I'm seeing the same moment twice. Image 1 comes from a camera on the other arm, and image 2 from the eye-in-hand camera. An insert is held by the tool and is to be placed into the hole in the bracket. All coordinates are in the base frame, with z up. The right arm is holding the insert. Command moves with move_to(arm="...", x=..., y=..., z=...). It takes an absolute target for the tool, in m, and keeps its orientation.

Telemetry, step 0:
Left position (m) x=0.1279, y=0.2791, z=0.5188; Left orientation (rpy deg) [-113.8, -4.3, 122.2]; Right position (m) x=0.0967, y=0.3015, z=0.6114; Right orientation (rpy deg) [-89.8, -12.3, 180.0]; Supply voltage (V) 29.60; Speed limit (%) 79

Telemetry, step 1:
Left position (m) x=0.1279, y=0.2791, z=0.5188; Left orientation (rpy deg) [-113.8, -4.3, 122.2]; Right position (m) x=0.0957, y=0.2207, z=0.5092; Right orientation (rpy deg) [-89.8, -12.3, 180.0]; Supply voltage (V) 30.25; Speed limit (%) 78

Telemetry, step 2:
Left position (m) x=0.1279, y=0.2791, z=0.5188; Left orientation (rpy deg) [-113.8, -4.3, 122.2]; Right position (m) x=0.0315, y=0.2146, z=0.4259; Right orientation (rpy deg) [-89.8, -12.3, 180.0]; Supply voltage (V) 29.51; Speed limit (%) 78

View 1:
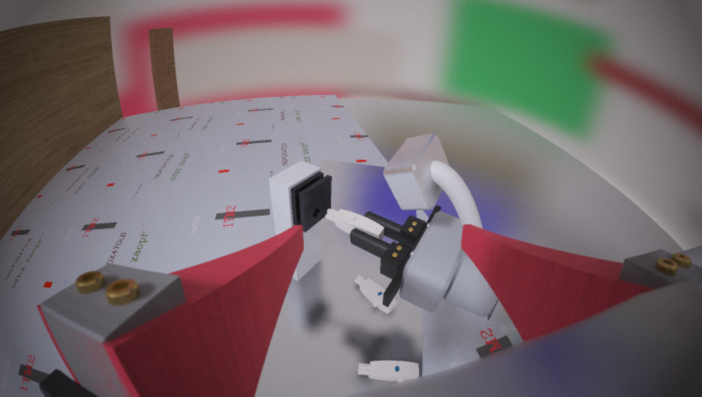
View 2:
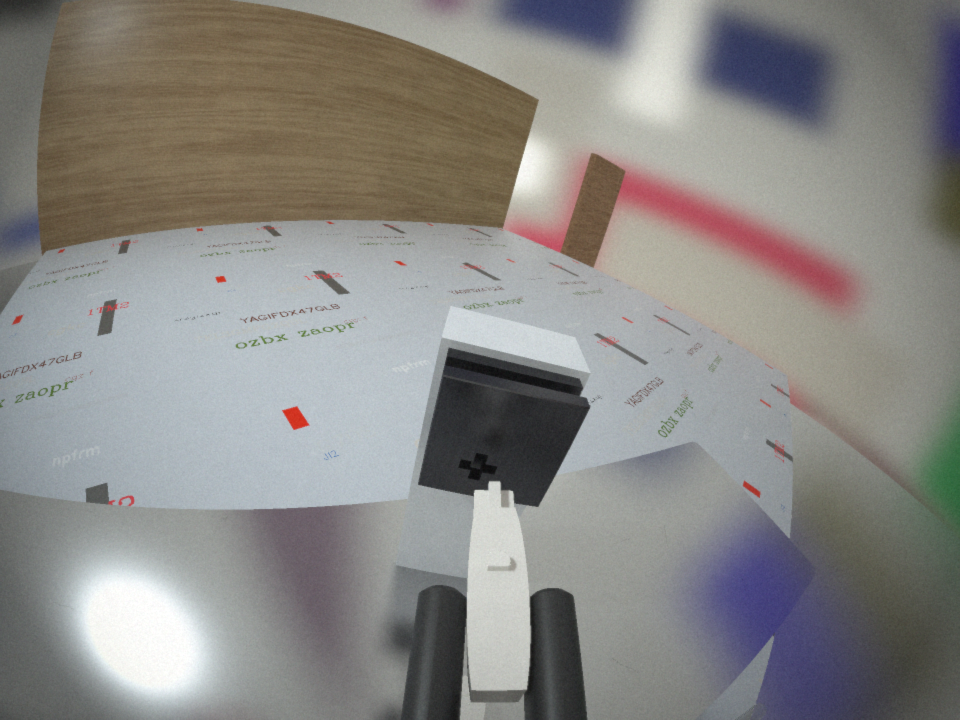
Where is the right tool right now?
x=0.0315, y=0.2146, z=0.4259
